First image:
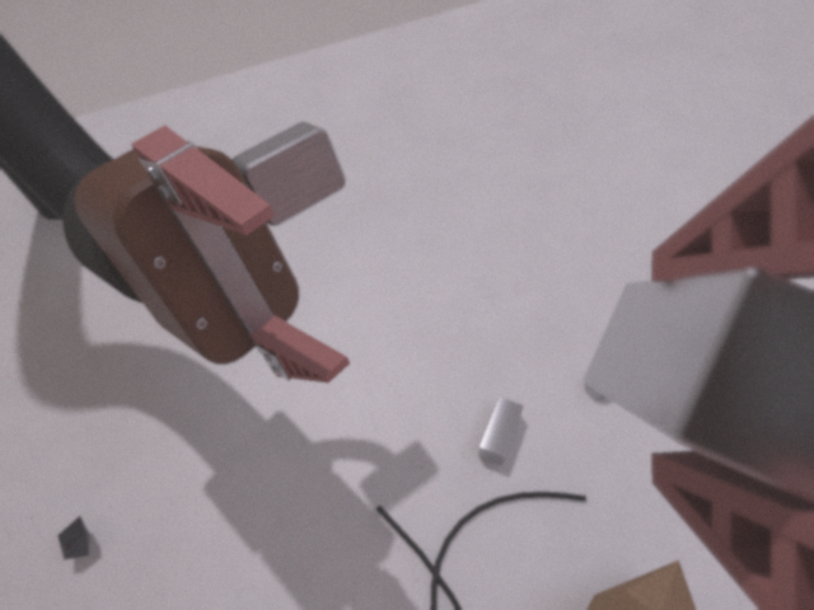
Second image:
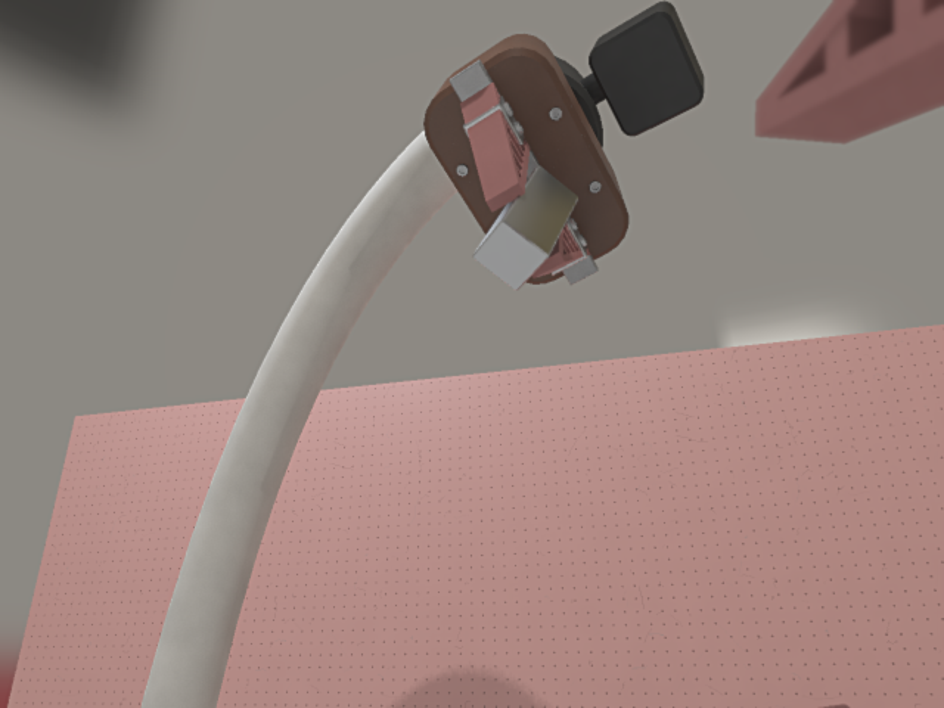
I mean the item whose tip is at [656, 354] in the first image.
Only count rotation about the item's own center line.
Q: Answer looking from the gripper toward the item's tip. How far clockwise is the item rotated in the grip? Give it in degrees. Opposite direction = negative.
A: 23.4
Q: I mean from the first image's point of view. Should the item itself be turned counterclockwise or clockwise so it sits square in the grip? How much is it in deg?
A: counterclockwise, 23.4 deg
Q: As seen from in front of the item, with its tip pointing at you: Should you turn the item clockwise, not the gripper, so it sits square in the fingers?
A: yes
